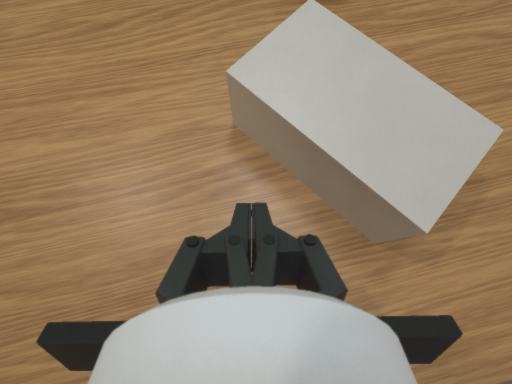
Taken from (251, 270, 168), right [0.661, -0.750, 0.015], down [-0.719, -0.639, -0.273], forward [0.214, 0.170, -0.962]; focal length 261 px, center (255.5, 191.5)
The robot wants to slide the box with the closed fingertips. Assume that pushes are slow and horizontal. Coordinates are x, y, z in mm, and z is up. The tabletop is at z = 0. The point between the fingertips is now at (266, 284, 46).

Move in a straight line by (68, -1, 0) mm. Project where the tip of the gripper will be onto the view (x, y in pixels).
(339, 125)

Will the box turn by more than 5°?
No.

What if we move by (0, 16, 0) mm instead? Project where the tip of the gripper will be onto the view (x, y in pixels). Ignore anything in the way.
(226, 198)
